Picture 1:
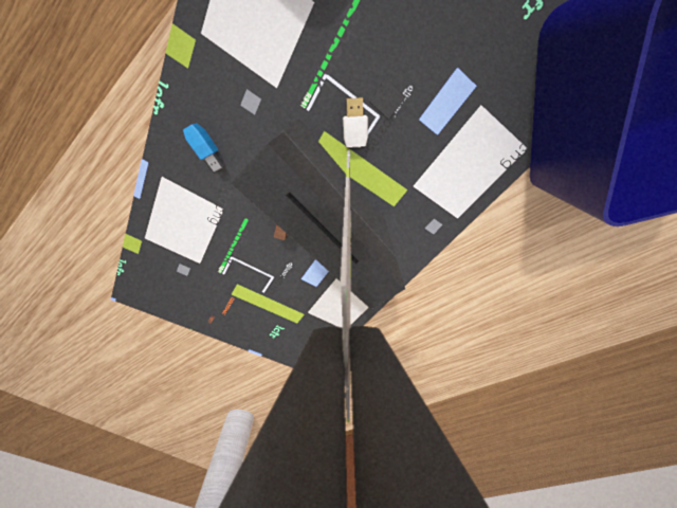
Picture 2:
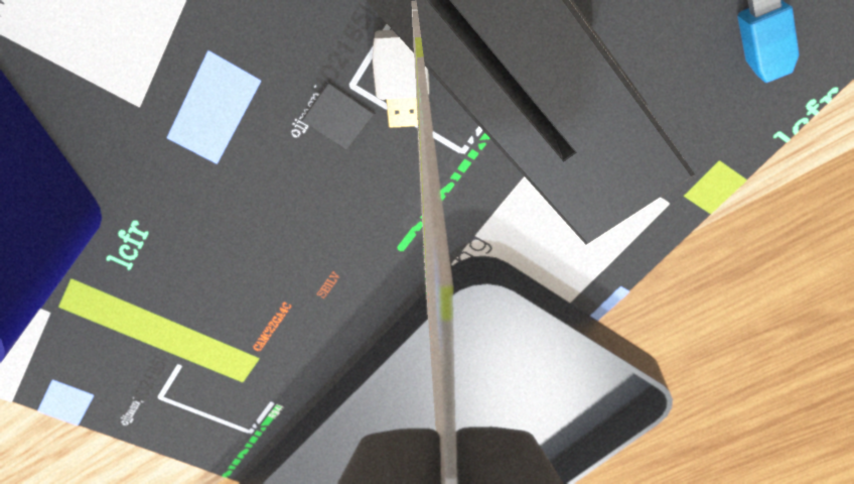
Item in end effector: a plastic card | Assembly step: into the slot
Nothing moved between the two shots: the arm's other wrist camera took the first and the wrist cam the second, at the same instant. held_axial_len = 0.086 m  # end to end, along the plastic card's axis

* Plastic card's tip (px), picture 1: x=349, y=207
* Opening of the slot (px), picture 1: x=325, y=231
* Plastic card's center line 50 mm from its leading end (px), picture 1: x=348, y=271
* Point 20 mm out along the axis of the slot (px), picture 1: x=323, y=251
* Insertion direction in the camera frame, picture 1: [0.01, -0.55, 0.84]
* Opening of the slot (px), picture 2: x=486, y=57
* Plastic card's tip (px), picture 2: x=420, y=142
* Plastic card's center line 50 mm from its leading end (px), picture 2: x=432, y=292
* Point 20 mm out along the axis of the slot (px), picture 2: x=496, y=98
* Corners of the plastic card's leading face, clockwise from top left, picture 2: x=411, y=8, x=416, y=8, x=427, y=251, x=423, y=251
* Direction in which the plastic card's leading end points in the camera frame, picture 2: [-0.04, -0.53, 0.85]
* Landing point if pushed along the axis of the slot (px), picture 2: x=420, y=133
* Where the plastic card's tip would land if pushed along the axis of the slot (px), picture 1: x=349, y=204
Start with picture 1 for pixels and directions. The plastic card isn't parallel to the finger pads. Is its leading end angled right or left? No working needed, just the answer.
Right
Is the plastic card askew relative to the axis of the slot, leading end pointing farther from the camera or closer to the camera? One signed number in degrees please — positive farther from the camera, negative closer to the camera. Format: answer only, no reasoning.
-2.8
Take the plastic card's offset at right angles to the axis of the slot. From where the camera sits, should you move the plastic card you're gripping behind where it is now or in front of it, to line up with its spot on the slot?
Behind
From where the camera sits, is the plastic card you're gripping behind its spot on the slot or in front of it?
In front
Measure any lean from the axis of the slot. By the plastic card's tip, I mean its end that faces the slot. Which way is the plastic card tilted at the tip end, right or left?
Right
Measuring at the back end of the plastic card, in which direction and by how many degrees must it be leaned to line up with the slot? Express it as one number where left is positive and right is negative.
-1.7°
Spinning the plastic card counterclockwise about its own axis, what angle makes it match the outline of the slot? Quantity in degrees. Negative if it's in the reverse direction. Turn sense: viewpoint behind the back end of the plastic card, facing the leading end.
38.9
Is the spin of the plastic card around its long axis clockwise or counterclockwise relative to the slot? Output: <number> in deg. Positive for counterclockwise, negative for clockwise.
-38.9
